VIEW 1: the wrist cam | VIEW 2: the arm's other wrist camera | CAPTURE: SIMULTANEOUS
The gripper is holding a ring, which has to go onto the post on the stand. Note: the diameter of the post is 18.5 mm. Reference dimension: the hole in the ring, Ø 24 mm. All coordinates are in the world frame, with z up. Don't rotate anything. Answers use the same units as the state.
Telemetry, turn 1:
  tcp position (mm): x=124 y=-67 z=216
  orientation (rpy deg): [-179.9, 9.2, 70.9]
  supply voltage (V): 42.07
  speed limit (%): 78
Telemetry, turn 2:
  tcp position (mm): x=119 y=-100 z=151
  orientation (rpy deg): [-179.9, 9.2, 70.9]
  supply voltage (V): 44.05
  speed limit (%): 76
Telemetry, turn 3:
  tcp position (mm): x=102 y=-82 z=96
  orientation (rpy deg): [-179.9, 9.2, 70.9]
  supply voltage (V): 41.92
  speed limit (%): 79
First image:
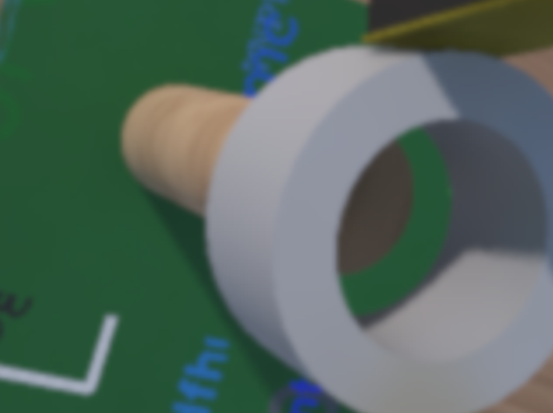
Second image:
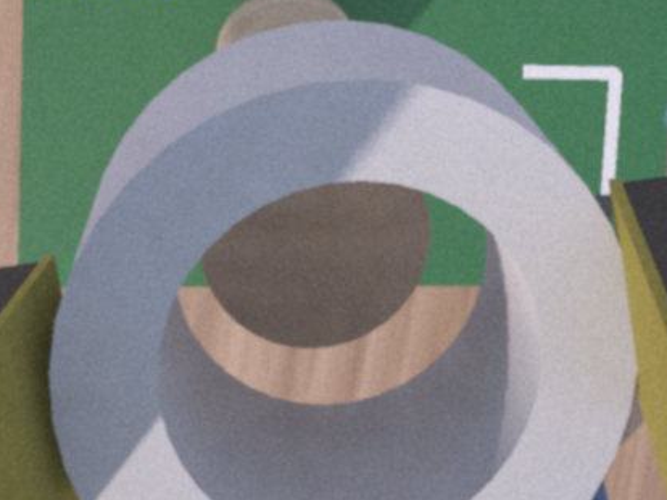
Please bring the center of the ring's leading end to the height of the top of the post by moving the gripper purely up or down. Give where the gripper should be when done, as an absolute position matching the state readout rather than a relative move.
x=102 y=-82 z=92

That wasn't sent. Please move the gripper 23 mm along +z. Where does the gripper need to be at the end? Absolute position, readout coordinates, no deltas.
x=102 y=-82 z=119
